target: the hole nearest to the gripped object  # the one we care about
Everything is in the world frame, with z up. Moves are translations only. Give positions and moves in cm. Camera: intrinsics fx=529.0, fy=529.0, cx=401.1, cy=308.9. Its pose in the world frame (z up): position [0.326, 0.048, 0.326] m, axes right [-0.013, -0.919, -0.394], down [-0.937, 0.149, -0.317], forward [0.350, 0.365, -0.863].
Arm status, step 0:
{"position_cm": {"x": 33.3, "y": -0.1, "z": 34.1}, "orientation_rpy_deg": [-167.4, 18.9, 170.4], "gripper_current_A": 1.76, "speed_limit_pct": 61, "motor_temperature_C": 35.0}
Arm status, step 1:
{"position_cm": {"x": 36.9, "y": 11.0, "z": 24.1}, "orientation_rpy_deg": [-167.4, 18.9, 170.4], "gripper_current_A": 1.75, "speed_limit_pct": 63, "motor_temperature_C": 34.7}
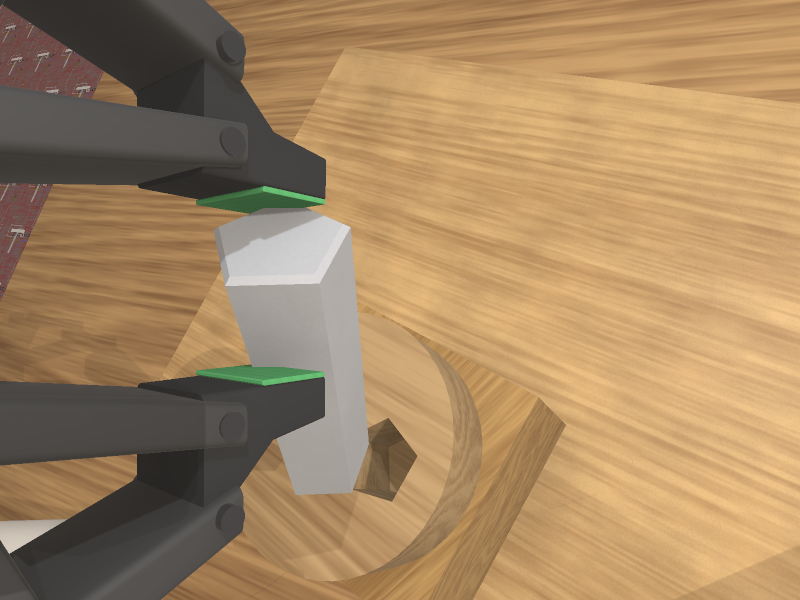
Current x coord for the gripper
36.9
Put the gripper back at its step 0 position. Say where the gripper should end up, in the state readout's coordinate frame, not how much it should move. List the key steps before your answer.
Now at {"x": 36.9, "y": 11.0, "z": 24.1}
Move by {"x": -3.6, "y": -11.1, "z": 10.0}
x: 36.9 - 3.6 = 33.3
y: 11.0 - 11.1 = -0.1
z: 24.1 + 10.0 = 34.1
Answer: {"x": 33.3, "y": -0.1, "z": 34.1}
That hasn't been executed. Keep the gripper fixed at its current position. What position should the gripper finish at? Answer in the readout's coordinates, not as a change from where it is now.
{"x": 36.9, "y": 11.0, "z": 24.1}
